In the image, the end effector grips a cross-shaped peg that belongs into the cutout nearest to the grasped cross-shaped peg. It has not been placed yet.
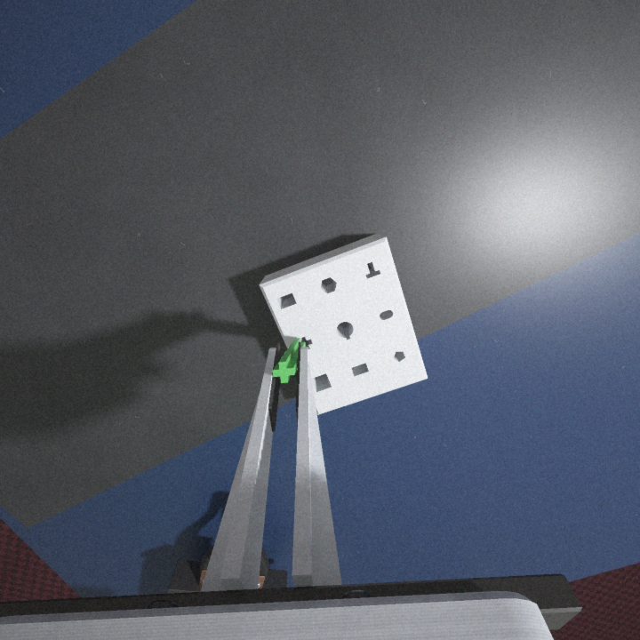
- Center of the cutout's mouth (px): (304, 344)
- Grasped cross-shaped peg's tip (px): (298, 344)
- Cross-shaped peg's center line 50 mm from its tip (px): (288, 364)
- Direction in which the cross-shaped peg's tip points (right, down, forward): [0.02, -0.08, 1.00]
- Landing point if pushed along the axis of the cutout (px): (298, 343)
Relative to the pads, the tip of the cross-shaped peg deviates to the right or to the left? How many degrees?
Right, 2 deg
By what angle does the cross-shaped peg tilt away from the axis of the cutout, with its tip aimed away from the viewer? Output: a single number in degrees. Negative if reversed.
15
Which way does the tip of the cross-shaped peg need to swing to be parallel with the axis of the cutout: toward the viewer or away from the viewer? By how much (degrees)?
Toward, 15 deg
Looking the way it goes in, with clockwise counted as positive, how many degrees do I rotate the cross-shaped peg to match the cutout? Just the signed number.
-14
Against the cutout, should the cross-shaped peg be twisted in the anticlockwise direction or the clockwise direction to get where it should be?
anticlockwise
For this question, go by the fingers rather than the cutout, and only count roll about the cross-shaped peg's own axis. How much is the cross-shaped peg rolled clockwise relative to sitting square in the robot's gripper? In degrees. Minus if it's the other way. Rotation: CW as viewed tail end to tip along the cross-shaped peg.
-4
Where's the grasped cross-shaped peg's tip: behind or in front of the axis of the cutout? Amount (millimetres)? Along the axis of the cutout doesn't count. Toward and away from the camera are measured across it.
In front, 0.4 mm
